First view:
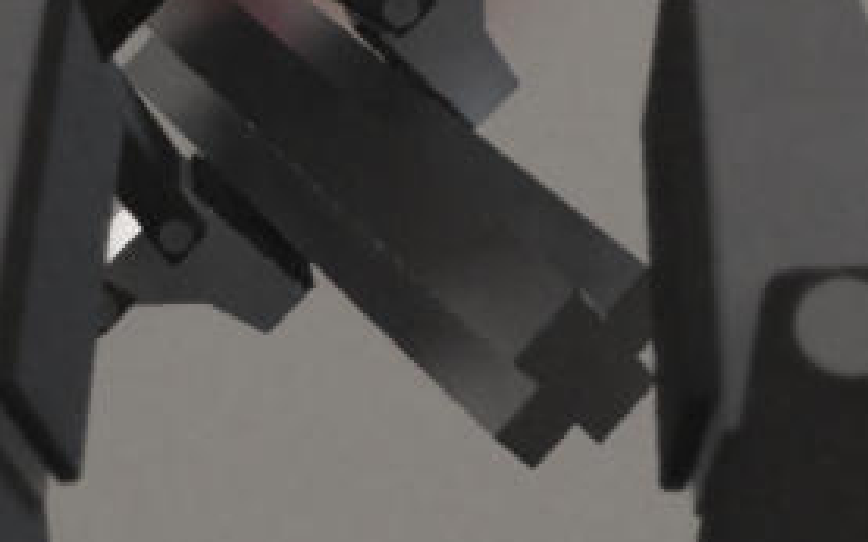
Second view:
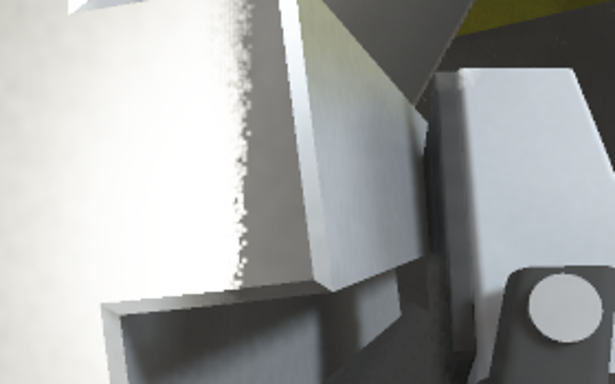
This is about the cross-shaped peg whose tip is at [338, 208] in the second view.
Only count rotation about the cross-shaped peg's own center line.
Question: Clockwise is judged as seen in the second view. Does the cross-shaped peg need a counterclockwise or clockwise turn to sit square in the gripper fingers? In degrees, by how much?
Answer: clockwise, 7°
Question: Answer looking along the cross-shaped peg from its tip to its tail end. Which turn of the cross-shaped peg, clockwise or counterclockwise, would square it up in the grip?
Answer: counterclockwise
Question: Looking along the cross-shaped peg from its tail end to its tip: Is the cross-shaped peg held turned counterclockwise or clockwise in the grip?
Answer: counterclockwise
